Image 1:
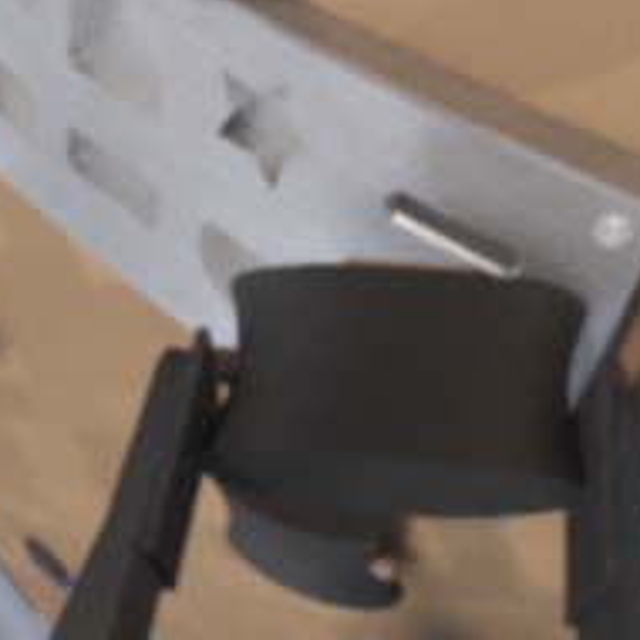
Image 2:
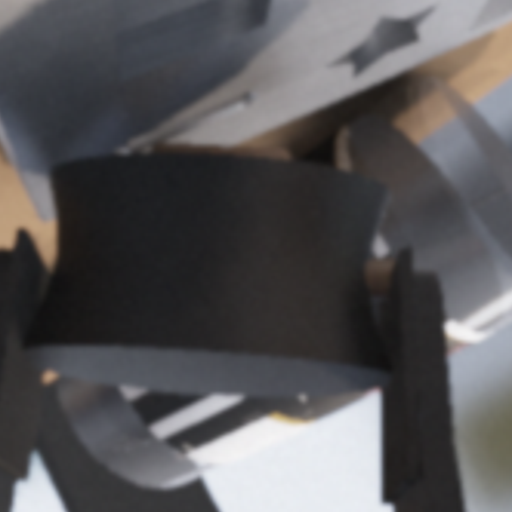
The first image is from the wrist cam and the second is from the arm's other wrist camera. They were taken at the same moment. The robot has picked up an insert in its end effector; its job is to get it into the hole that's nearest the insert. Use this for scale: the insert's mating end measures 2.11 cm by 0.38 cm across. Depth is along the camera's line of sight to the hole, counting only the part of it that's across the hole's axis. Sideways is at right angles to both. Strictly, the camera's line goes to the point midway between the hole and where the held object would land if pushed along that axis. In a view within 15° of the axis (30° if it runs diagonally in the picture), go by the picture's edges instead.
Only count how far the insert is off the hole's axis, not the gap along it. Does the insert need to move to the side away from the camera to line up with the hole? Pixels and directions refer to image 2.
Yes
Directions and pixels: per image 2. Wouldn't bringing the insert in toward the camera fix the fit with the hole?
No
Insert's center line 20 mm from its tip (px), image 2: (210, 274)
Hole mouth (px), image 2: (189, 123)
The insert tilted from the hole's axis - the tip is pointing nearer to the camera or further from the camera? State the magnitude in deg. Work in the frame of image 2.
18 degrees further
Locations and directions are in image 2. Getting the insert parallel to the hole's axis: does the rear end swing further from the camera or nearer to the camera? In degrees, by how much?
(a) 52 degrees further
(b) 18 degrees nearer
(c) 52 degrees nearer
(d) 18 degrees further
d
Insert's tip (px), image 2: (220, 151)
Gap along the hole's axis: 7.1 mm
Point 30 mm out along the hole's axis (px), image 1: (328, 353)
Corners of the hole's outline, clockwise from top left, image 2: (124, 144), (253, 91), (250, 103), (126, 155)
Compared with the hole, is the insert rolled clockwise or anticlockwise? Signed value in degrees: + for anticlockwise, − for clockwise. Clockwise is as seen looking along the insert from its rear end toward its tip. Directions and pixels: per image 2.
2
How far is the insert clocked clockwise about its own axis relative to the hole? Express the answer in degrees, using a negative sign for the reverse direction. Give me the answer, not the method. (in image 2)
-2
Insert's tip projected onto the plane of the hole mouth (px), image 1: (437, 244)
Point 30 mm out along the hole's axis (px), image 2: (279, 297)
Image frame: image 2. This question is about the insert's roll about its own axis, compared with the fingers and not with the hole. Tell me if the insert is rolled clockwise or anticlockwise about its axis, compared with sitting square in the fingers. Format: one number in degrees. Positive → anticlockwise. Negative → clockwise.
0
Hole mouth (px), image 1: (451, 234)
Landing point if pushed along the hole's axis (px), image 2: (200, 111)
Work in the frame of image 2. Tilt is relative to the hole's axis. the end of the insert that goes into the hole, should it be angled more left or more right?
left
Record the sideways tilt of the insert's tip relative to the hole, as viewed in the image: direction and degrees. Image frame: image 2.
Right, 27°
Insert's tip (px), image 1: (412, 269)
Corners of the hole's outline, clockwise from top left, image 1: (393, 190), (519, 256), (511, 278), (387, 212)
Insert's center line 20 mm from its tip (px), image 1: (401, 390)
